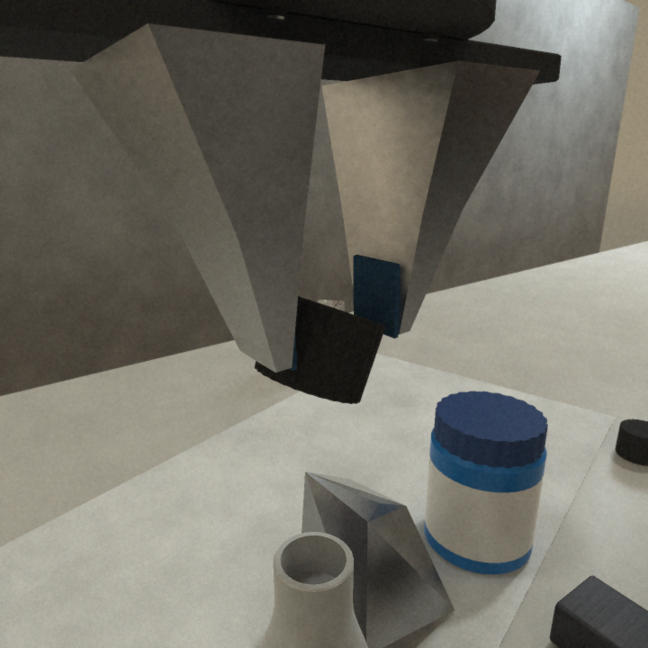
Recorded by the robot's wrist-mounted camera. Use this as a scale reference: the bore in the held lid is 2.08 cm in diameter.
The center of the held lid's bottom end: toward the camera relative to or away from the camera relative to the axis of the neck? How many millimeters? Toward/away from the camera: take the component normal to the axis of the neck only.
away, 1.8 mm
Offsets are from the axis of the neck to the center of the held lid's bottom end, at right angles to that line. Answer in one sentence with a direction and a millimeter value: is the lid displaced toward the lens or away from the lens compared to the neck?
It is displaced 1.8 mm away from the lens.
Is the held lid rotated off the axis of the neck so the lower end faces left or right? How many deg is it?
left, 19°
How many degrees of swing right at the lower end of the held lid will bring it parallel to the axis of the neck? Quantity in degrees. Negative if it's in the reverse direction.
19
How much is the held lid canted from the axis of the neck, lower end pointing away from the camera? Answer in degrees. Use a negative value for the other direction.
-15
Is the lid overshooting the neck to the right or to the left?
left
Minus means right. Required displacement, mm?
-1.3 mm
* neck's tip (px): (313, 558)
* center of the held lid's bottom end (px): (307, 383)
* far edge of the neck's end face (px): (313, 531)
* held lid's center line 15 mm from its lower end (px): (328, 320)
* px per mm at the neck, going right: 4.0
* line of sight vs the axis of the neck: 48°
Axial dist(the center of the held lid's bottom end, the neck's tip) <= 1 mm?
no
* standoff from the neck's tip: 46.8 mm
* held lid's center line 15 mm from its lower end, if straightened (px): (307, 319)
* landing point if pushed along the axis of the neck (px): (308, 553)
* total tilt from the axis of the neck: 24°
